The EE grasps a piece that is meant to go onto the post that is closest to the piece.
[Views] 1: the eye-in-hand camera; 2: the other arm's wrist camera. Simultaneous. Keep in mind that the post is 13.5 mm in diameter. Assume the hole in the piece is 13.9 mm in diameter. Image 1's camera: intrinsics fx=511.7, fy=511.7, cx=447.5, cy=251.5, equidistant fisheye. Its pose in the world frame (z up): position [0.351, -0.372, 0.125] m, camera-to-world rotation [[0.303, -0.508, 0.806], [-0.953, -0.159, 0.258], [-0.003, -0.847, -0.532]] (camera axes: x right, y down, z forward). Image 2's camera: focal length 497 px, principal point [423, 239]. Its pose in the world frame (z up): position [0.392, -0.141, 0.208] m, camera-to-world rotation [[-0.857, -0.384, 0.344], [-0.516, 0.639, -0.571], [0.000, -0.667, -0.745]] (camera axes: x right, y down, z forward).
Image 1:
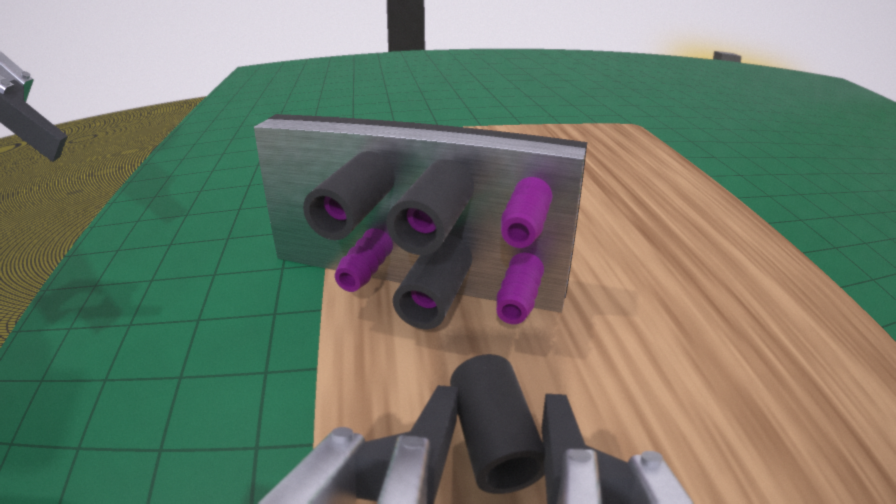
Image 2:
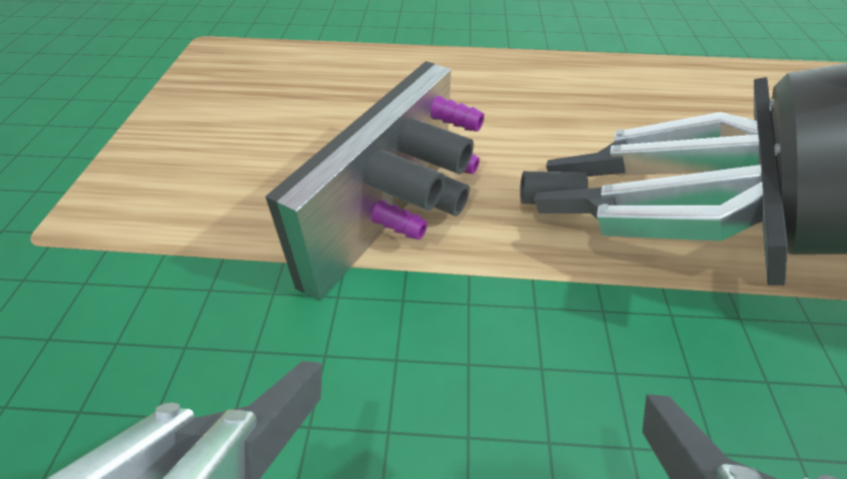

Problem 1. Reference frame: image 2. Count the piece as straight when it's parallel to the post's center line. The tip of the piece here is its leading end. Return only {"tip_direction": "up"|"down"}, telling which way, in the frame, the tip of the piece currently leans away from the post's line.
{"tip_direction": "down"}
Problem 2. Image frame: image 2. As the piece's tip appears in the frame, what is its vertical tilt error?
Tip tilted down
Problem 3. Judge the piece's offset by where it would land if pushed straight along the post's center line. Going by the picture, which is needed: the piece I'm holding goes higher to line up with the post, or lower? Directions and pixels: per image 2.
higher
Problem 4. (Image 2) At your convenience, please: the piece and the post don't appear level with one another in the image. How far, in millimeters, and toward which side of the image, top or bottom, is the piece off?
Toward the bottom, 2 mm
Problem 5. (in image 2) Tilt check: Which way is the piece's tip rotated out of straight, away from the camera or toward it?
The tip is rotated 22° toward the camera.
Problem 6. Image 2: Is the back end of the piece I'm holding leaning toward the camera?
No.
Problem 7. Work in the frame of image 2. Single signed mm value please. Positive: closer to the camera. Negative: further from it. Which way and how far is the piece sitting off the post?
1
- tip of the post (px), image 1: [511, 312]
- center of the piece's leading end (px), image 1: [481, 377]
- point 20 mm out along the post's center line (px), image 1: [497, 351]
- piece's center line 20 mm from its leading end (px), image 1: [499, 429]
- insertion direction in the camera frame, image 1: [0.30, -0.51, 0.81]
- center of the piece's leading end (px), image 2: [522, 187]
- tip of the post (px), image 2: [475, 165]
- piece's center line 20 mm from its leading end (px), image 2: [557, 188]
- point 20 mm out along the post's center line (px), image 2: [506, 177]
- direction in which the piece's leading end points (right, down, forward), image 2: [-1.00, -0.03, 0.04]
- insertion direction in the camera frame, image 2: [-0.86, -0.38, 0.34]
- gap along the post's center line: 31 mm
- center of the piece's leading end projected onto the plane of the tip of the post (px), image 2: [474, 169]
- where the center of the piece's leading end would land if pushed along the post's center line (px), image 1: [505, 313]
